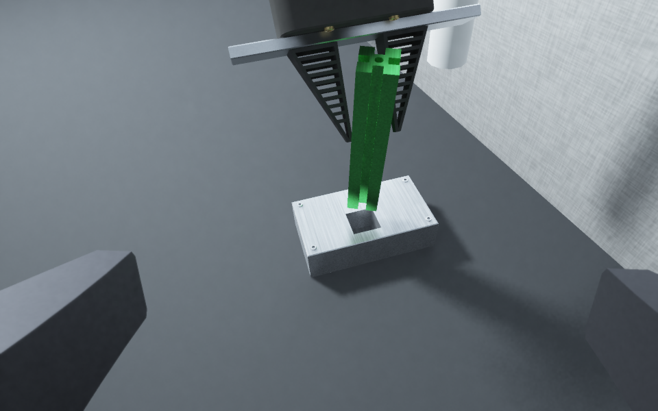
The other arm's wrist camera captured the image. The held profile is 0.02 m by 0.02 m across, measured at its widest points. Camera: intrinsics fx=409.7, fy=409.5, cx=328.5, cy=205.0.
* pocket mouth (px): (363, 220)
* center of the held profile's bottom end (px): (363, 197)
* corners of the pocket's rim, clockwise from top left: (345, 213), (371, 207), (381, 227), (353, 234)
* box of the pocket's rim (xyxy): [345, 207, 381, 234]
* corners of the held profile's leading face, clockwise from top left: (350, 184), (378, 188), (376, 211), (347, 207)
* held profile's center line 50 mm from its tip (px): (368, 147)
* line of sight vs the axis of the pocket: 41.4°
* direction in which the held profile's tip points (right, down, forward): [0.00, 0.57, 0.82]
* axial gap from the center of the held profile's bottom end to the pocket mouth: 21 mm
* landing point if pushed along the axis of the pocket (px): (362, 217)
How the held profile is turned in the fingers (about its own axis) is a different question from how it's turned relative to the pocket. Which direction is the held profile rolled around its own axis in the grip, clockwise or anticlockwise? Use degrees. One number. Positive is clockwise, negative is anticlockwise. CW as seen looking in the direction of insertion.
23.8
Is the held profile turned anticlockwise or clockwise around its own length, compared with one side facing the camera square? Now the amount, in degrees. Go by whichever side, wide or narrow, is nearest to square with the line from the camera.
clockwise, 0.2°
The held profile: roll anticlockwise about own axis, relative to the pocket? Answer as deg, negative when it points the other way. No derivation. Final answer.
-23.7
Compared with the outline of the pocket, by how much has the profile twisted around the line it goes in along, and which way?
Clockwise, 23.7°.
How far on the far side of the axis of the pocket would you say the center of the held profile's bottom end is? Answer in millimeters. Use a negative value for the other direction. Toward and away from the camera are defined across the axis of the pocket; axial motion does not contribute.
3
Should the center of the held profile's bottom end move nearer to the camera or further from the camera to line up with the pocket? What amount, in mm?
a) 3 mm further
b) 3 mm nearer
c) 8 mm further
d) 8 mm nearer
b
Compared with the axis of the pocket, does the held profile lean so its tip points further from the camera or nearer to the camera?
further
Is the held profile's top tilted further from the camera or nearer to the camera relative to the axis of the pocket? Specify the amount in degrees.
nearer, 8.3°
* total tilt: 9.0°
